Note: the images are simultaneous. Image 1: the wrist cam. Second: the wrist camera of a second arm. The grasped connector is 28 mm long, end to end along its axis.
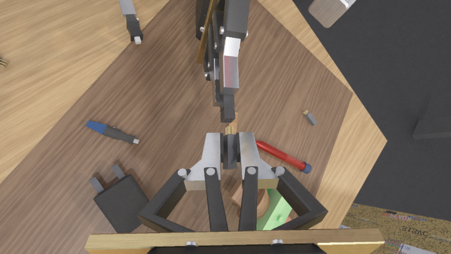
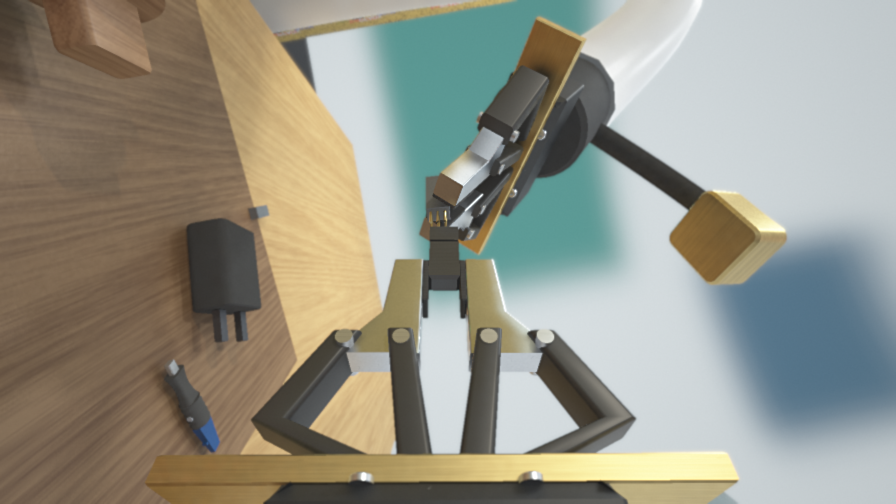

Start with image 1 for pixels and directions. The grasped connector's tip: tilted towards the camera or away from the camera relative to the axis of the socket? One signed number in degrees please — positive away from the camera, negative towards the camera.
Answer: -1

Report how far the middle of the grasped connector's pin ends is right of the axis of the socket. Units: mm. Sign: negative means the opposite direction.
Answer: 0.6

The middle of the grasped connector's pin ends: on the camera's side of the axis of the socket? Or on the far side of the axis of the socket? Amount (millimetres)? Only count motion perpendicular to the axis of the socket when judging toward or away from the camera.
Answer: Far side, 2.2 mm

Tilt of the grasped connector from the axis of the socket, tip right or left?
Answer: Right

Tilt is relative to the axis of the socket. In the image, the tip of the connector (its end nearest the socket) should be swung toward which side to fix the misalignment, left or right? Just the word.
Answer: left

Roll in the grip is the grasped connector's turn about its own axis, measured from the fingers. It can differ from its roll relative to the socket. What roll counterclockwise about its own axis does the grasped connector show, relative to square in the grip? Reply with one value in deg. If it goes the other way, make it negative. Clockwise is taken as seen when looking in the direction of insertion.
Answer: -23
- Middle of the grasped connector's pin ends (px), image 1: [229, 126]
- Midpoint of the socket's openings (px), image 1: [227, 120]
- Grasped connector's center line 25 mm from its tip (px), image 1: [229, 164]
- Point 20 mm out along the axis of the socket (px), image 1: [229, 150]
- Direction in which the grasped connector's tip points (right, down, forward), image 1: [-0.01, -0.97, 0.26]
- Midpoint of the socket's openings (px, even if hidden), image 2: [443, 234]
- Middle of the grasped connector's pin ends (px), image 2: [438, 224]
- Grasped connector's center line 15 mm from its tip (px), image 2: [437, 199]
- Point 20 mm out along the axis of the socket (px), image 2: [443, 199]
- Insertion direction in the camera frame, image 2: [0.01, 0.70, -0.72]
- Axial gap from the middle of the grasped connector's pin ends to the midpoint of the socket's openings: 3.8 mm
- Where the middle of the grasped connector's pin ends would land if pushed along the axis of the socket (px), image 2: [438, 231]
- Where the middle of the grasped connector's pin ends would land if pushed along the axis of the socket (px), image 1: [228, 121]
